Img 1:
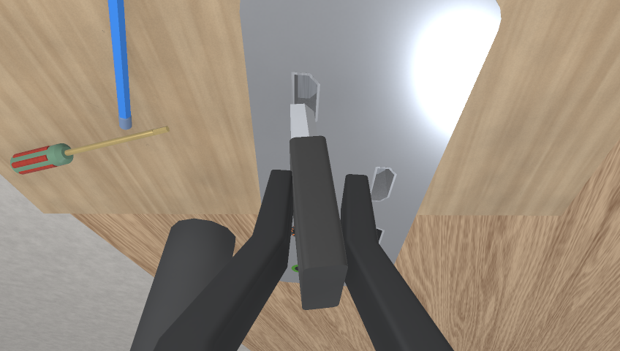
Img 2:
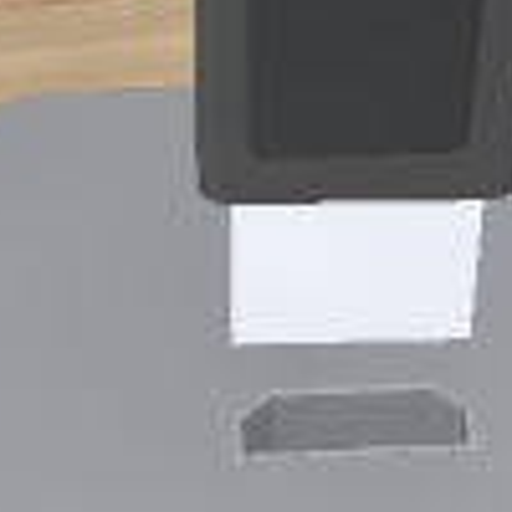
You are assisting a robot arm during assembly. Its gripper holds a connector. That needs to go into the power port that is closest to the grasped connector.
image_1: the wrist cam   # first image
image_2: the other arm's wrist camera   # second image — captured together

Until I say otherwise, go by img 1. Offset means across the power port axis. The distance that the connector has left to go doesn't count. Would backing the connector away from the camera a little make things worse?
No
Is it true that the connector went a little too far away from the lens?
No
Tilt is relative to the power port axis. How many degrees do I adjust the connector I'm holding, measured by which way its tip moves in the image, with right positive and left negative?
10°
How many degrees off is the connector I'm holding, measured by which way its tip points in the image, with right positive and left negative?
-10°
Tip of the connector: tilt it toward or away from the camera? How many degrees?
Away, 2°
